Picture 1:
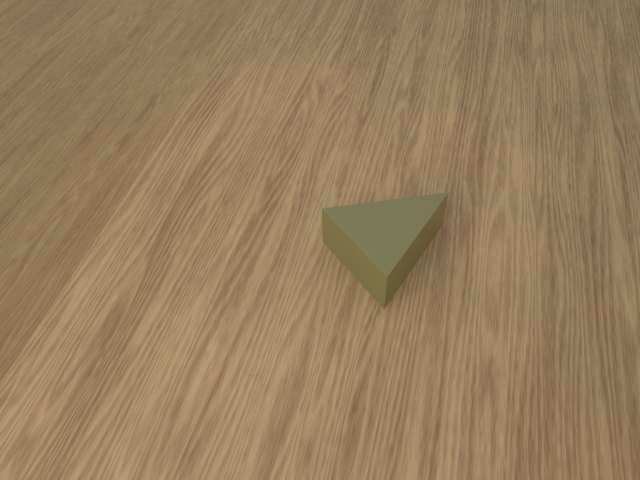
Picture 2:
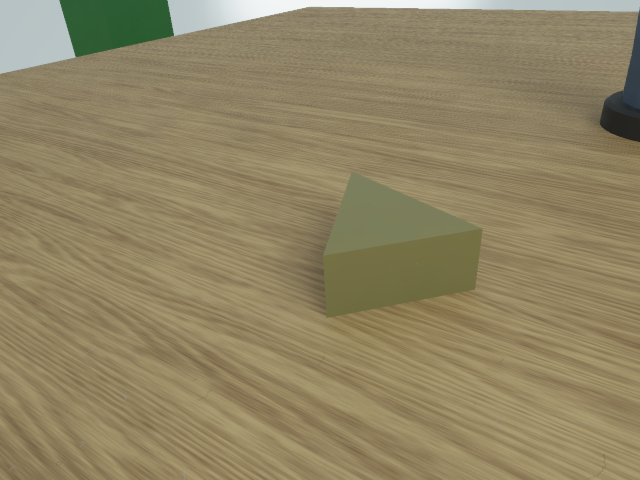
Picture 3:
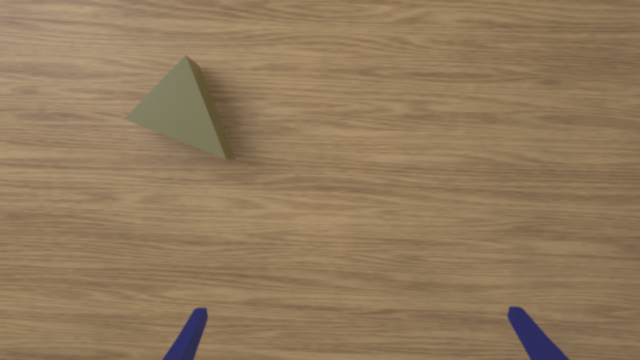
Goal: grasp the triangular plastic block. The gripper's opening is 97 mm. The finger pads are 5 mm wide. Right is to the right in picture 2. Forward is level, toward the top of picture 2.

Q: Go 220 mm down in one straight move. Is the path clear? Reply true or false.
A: false
